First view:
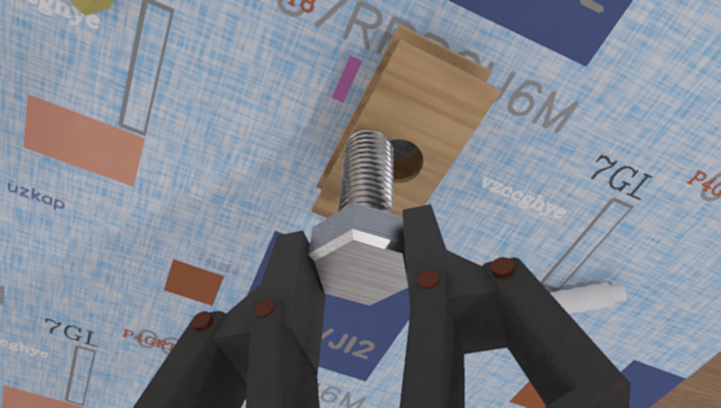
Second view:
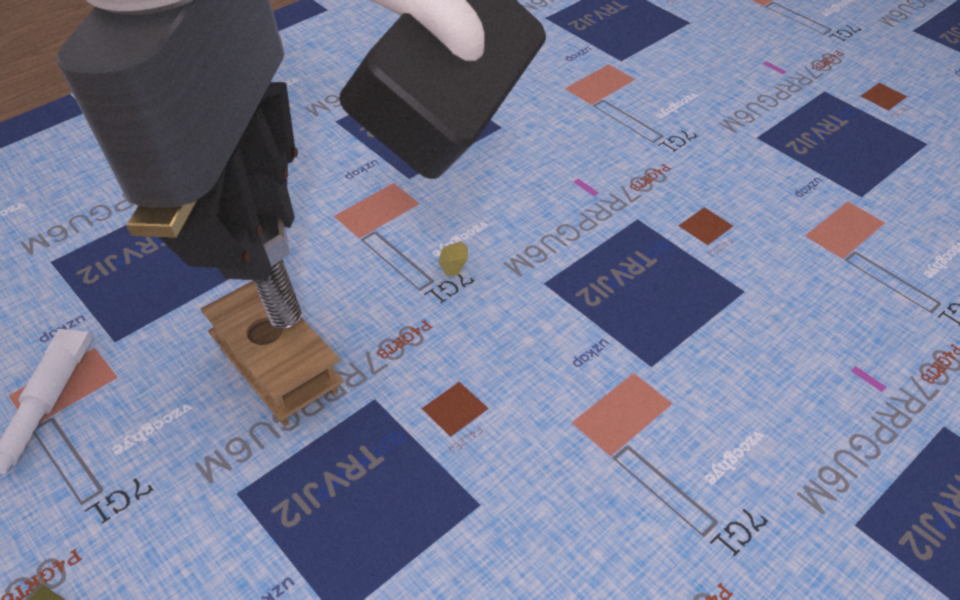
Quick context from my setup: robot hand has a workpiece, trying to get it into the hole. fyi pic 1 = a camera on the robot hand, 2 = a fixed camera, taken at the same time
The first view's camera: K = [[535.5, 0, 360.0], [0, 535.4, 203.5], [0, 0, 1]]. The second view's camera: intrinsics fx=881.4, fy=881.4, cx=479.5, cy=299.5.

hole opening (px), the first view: [398, 161]
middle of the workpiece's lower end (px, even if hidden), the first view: [368, 148]
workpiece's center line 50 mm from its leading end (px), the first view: [362, 261]
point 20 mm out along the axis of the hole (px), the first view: [399, 194]
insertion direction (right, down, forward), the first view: [0.04, -0.56, 0.83]
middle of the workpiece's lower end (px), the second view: [286, 317]
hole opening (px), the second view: [264, 331]
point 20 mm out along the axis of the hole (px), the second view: [257, 303]
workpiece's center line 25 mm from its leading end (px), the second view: [272, 280]
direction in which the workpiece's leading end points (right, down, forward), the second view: [0.11, 0.71, 0.70]
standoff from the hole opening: 0.0023 m
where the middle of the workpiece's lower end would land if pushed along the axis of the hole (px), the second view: [287, 320]
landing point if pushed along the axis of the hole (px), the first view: [368, 145]
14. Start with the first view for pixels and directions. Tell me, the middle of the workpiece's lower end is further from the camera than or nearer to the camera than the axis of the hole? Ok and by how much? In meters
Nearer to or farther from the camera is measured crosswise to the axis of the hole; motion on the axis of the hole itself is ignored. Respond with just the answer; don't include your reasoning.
nearer, 0.0063 m
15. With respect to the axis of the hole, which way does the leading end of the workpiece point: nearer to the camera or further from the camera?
nearer
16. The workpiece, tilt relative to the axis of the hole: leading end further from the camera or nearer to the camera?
nearer
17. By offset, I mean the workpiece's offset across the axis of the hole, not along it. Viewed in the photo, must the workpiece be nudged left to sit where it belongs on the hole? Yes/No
No
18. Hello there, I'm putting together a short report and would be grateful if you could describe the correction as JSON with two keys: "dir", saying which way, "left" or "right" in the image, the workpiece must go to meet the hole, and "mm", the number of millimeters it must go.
{"dir": "right", "mm": 9.8}
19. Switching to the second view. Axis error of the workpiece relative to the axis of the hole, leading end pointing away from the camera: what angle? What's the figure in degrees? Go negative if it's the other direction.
-5
